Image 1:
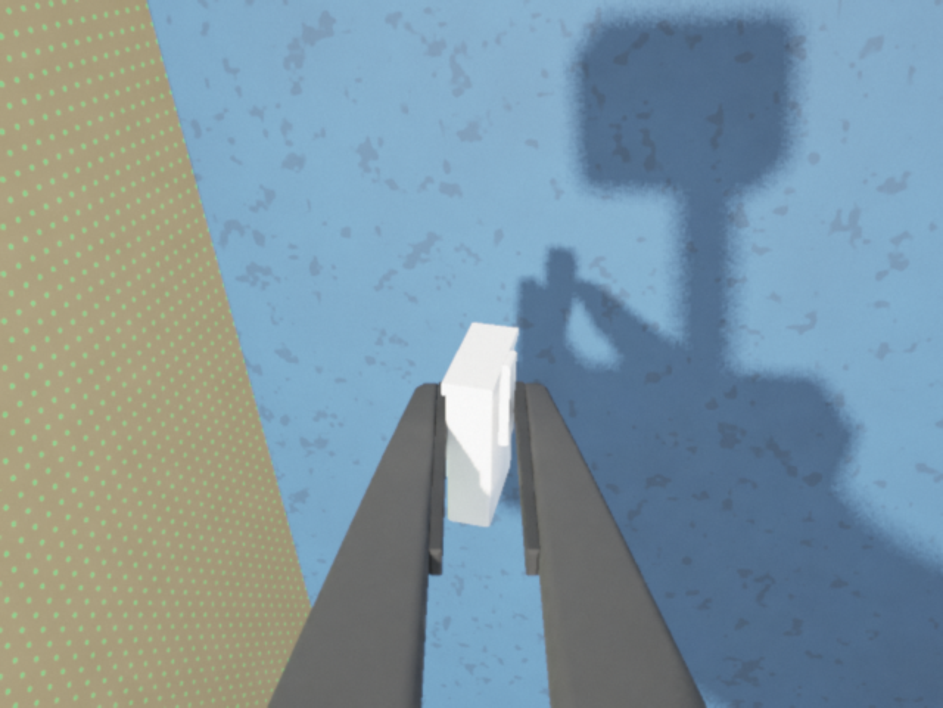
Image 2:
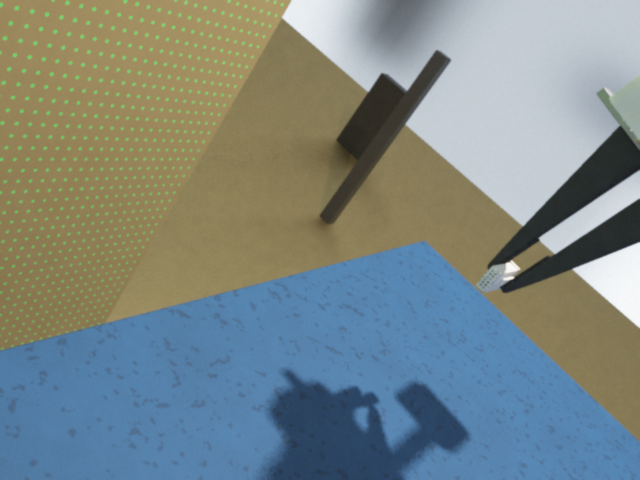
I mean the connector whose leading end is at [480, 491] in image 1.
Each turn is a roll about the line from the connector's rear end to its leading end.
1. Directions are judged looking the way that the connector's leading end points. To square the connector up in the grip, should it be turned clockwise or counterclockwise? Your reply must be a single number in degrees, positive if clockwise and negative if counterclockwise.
-14
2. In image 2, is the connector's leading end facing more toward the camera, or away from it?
toward
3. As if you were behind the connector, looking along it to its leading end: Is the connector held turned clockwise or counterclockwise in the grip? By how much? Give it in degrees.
clockwise, 14°
